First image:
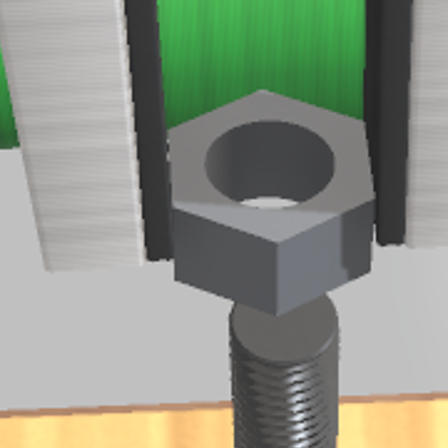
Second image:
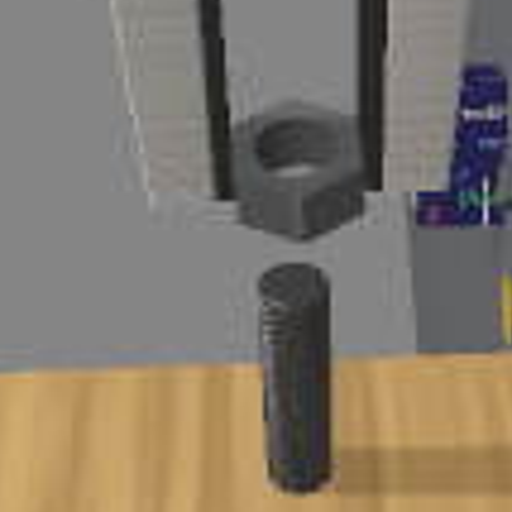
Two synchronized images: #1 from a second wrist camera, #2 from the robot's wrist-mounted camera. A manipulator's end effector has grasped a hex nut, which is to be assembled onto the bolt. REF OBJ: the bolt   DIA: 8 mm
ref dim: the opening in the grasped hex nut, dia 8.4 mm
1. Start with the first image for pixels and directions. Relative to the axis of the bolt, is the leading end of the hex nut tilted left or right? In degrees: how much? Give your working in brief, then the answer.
Leading end at (268, 240)
10 mm back along its center line: (270, 125)
If it were straight, that would be at (266, 142)
The difference has a component of 4.5 px right
At about 15.9 px/mm, that's 4.5 / 15.9 = 0.3 mm
Its back end leans asin(0.3 / 10) = 2° that way, so its leading end points left
Final answer: Left, 2°

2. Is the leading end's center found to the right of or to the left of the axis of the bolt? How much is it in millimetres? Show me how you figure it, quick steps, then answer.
Leading end at (268, 240), bolt at (283, 319)
Gap along the axis ≈ 10.8 mm
Pushed straight on, it lands at (271, 334)
Its miss has a component of 12.9 px left
Scale that way ≈ 14.21 px/mm
Offset = 12.9 / 14.21 = 0.9 mm
Final answer: Left, 0.9 mm

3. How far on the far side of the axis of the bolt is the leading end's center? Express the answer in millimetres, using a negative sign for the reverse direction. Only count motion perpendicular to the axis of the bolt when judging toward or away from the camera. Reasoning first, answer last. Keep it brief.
The first image: leading end at (268, 240), bolt at (283, 319)
The second image: leading end at (299, 194), bolt at (293, 283)
Let g be the gap along the axis, d the offset away from the first image's camera, and s the offset to the right in the first image
s ≈ -0.9 mm
In the first image it looks 5.2 mm out along the axis: 0.59 g + 0.81 d = 5.2
In the second image it looks 9.1 mm out along the axis: 0.77 g - 0.64 d + 0.01 s = 9.1
Solving: g = 10.7 mm, d = -1.4 mm
Final answer: -1.4

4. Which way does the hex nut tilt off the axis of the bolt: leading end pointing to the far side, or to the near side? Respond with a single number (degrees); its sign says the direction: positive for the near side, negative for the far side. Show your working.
Leading end at (268, 240)
10 mm back along its center line: (270, 125)
If it were straight, that would be at (266, 142)
The difference has a component of 18.3 px to the far side
At about 12.17 px/mm, that's 18.3 / 12.17 = 1.5 mm
Its back end leans asin(1.5 / 10) = 9° that way, so its leading end points to the near side
Final answer: +9
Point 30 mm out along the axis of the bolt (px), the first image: (278, 24)
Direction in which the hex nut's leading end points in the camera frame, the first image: [0.02, 0.67, 0.74]
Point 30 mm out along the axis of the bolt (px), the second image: (284, 39)
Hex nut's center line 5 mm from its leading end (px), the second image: (296, 159)
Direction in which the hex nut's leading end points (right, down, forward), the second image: [0.09, 0.65, 0.76]
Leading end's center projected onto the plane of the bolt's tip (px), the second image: (301, 275)

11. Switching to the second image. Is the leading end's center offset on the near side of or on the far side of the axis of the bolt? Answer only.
Far side
